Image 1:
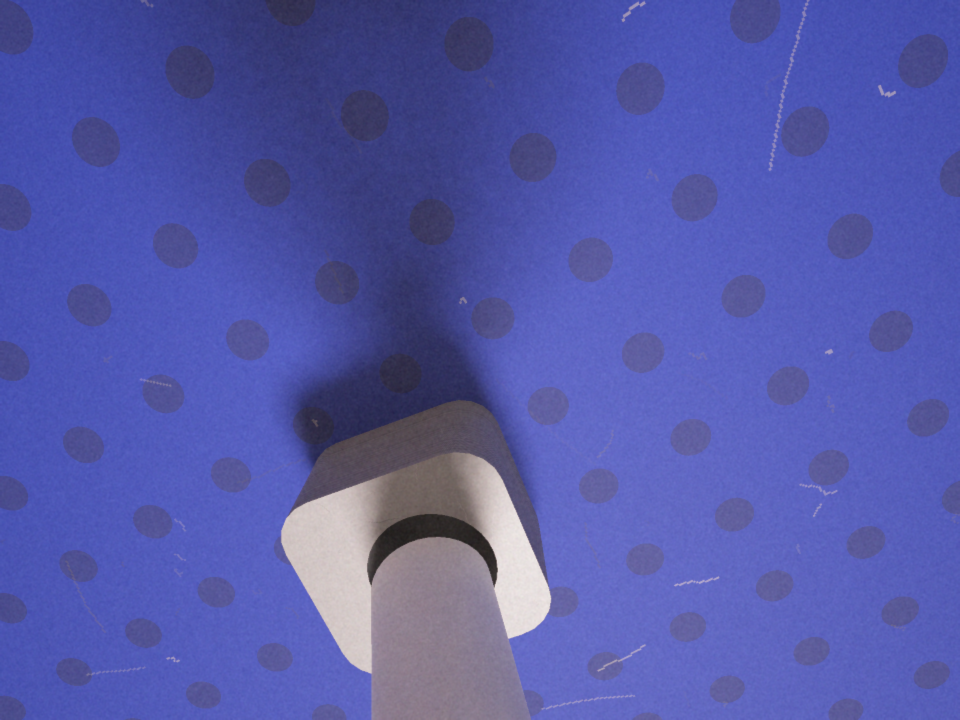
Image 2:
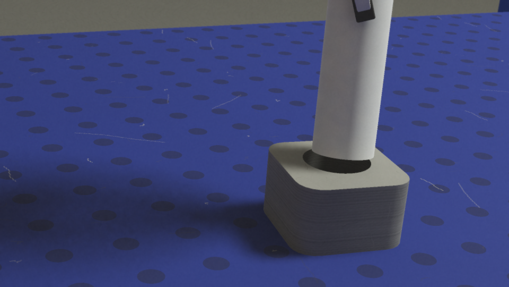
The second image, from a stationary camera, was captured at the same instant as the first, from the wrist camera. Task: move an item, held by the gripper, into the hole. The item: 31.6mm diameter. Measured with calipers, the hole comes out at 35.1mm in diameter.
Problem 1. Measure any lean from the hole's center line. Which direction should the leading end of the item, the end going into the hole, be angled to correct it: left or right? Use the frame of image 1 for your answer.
right

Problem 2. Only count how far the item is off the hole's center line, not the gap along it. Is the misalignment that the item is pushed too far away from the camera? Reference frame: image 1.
Yes

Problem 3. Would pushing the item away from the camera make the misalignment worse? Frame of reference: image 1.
Yes
